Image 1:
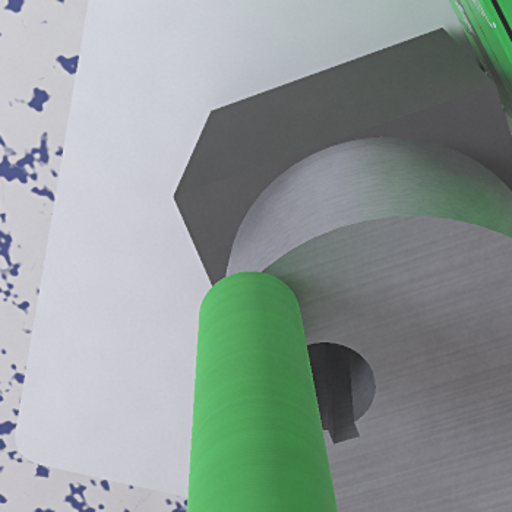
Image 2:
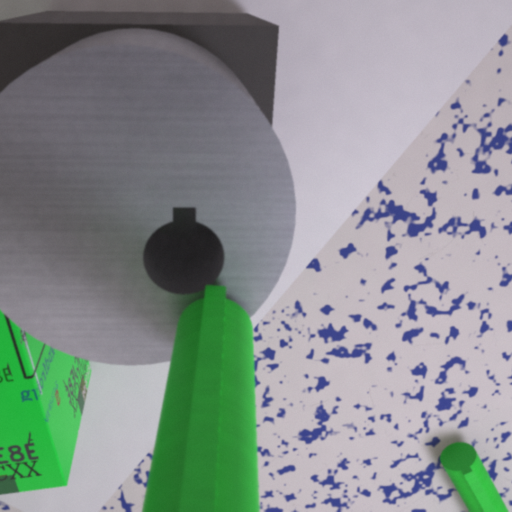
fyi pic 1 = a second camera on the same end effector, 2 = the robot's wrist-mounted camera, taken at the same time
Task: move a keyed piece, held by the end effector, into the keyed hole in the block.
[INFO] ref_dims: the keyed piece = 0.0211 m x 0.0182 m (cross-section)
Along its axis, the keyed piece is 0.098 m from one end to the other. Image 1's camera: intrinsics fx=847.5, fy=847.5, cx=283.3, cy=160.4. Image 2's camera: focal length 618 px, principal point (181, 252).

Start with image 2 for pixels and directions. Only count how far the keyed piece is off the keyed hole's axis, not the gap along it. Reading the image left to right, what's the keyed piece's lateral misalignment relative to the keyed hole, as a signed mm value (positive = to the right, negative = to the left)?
+6 mm
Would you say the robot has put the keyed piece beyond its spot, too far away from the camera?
Yes
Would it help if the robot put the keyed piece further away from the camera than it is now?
No
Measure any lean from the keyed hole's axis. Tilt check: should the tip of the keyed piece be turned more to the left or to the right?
left
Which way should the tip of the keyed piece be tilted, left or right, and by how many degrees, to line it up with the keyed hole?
Left, 6 degrees
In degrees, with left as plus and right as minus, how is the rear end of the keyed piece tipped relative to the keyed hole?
+6°
